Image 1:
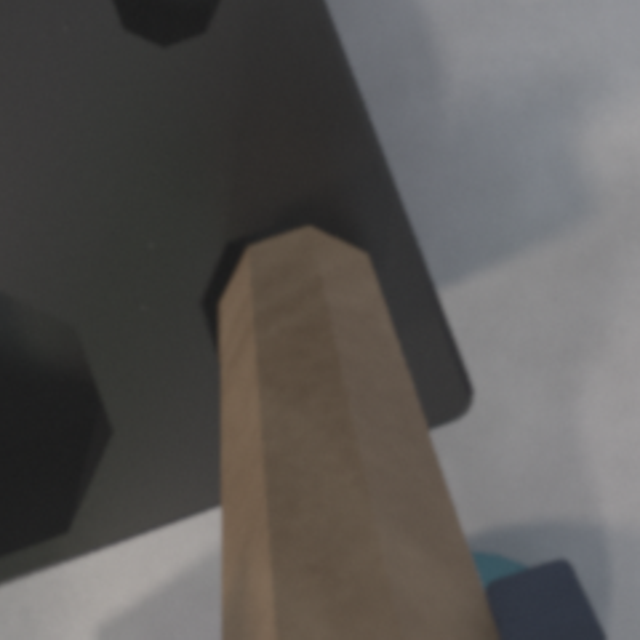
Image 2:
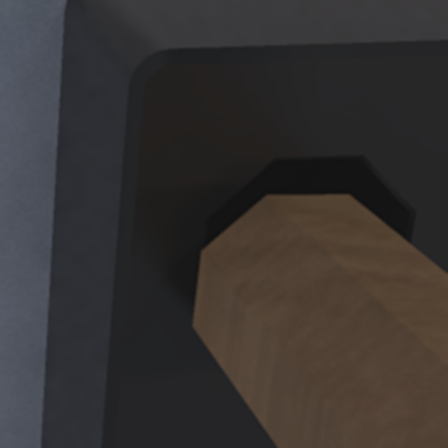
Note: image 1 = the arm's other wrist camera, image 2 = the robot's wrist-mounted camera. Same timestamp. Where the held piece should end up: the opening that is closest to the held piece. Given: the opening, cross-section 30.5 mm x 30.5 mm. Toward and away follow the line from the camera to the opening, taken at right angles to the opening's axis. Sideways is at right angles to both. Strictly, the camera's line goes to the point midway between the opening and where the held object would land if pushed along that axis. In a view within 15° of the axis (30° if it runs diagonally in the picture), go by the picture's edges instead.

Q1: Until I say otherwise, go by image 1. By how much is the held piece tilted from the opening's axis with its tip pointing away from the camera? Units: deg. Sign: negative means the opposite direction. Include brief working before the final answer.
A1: Tip at (304, 309)
50 mm back along its center line: (337, 496)
If it were straight, that would be at (332, 481)
The difference has a component of 15.8 px away from the camera
At about 7.57 px/mm, that's 15.8 / 7.57 = 2.1 mm
Its rear end leans asin(2.1 / 50) = 2° that way, so its tip points towards the camera
Answer: -2

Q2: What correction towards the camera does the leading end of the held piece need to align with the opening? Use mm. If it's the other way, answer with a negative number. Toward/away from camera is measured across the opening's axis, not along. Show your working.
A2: Image 1: tip at (304, 309), opening at (286, 308)
Image 2: tip at (294, 288), opening at (305, 255)
Let g be the gap along the axis, d the offset away from image 1's camera, and s the offset to the right in image 1
s ≈ 3.4 mm
In image 1 it looks 0.5 mm out along the axis: 0.42 g + 0.91 d - 0.02 s = 0.5
In image 2 it looks 2.7 mm out along the axis: 0.51 g - 0.49 d - 0.71 s = 2.7
Solving: g = 7.4 mm, d = -2.8 mm
Answer: -2.8
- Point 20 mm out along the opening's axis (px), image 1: (292, 361)
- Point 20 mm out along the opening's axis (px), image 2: (354, 311)
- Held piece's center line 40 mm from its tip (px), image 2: (407, 410)
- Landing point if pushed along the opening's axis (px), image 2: (277, 268)
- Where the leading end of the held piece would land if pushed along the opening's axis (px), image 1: (301, 291)
